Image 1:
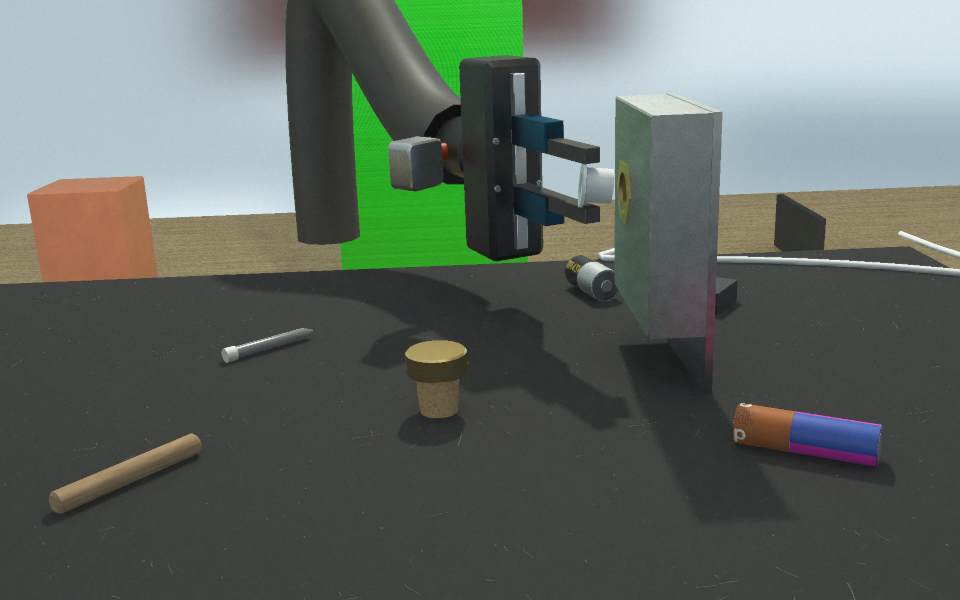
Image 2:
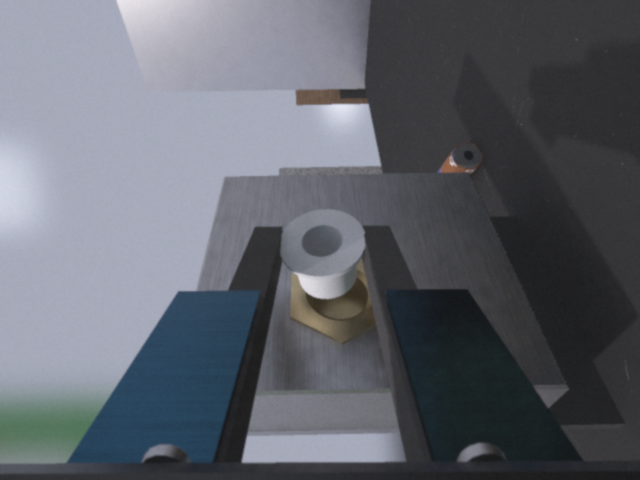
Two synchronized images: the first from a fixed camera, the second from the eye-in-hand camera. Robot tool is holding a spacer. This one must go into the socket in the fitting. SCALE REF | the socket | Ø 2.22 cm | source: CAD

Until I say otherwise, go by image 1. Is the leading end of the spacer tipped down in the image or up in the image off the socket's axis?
down
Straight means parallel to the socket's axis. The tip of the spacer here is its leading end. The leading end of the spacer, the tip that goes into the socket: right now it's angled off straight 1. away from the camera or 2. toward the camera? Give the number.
2
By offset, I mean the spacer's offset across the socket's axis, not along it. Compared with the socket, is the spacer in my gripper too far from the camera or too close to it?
It's too close to the camera.
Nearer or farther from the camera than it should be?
nearer
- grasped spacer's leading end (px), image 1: [611, 186]
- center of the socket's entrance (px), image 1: [622, 192]
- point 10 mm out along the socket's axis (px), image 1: [606, 193]
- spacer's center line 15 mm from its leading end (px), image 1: [587, 184]
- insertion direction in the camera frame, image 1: [1.00, -0.05, 0.02]
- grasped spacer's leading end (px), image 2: [327, 273]
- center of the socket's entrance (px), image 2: [339, 291]
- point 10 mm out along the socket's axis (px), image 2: [340, 275]
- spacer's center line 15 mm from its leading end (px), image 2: [323, 248]
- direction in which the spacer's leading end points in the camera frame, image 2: [0.12, 0.64, 0.76]
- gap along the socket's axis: 7.5 mm
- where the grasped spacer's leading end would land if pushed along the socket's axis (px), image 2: [327, 285]
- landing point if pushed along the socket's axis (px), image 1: [623, 186]
